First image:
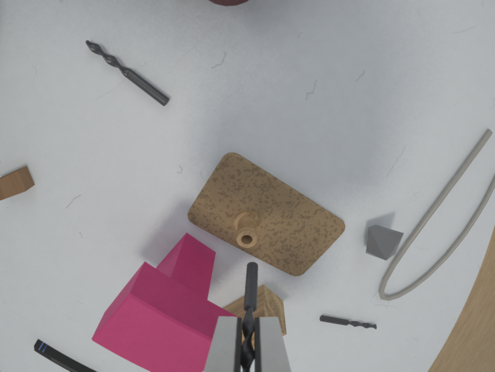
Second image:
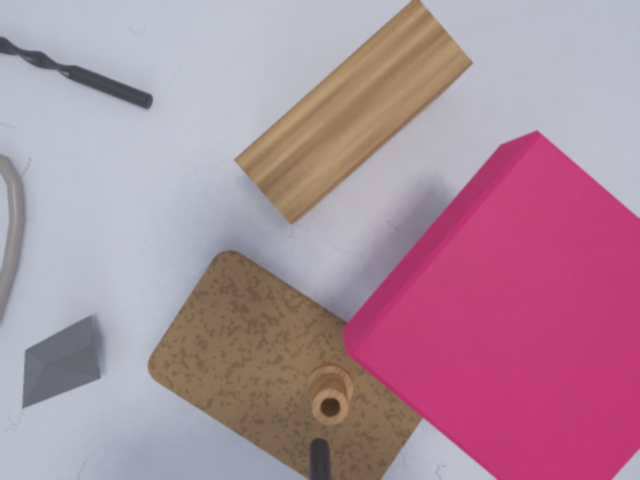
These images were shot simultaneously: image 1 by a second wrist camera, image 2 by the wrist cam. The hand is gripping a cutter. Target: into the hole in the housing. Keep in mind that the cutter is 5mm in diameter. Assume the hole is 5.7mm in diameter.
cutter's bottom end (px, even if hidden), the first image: [252, 265]
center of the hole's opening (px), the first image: [246, 240]
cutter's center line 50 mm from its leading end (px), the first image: [246, 365]
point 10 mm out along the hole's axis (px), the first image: [246, 252]
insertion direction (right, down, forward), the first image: [0.02, -0.41, 0.91]
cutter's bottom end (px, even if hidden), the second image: [319, 447]
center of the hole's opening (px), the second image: [330, 407]
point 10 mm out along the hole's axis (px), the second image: [330, 421]
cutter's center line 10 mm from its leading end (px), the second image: [320, 467]
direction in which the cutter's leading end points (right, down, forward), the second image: [-0.02, -0.05, 1.00]
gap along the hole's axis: 21 mm
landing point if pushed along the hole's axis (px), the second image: [319, 412]
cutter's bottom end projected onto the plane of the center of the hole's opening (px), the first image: [252, 237]
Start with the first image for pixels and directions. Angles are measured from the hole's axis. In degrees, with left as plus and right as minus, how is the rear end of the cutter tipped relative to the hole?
+2°
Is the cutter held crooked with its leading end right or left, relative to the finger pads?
right
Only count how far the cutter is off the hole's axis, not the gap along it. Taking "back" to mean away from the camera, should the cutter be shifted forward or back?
back
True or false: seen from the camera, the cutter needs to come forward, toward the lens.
False
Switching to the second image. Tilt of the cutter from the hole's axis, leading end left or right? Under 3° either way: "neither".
neither
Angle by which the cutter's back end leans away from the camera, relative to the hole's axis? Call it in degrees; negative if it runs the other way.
0
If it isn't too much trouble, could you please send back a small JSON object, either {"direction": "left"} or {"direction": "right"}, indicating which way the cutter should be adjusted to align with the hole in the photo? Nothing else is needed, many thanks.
{"direction": "right"}
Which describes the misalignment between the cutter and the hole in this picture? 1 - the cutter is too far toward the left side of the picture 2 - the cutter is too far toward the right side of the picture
1
